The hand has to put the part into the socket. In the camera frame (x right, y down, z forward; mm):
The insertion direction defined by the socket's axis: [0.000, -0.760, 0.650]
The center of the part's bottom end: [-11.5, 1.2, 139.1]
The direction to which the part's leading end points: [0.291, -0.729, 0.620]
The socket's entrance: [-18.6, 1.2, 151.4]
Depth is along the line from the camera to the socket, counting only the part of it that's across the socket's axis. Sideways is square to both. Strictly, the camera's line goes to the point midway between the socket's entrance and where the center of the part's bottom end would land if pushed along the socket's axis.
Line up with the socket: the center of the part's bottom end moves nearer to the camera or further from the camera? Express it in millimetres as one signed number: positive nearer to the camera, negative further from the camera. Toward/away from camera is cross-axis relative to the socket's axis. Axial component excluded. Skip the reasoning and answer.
-10
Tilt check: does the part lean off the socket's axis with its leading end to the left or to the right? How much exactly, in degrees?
17 deg right
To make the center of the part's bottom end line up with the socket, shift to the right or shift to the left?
left
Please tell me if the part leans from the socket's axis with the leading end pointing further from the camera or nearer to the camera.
nearer
